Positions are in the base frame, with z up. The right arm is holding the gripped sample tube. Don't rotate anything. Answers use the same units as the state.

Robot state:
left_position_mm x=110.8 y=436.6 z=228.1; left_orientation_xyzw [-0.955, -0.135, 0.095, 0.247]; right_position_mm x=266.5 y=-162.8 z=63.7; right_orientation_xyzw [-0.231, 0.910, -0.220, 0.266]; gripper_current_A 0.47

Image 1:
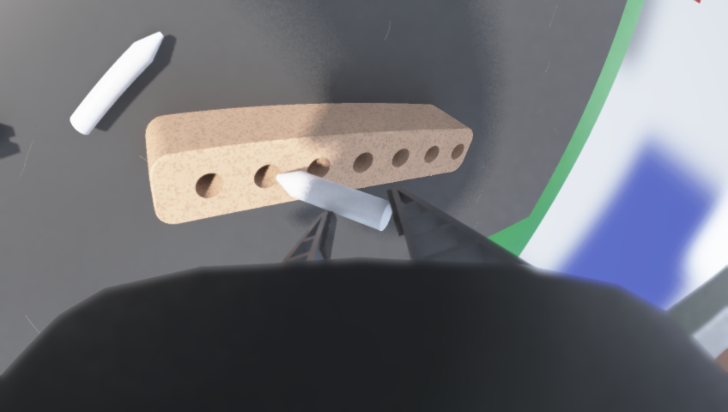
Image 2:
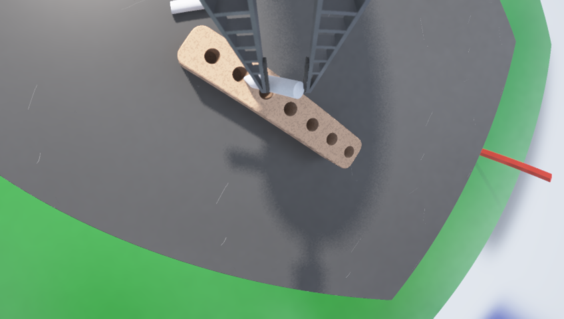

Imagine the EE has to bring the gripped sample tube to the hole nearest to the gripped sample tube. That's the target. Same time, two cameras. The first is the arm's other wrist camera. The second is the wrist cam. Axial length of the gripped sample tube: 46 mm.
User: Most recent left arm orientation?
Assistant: [-0.955, -0.135, 0.095, 0.247]

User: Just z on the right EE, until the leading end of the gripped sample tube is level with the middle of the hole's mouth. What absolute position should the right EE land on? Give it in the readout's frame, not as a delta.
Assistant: x=266.5 y=-162.8 z=62.9
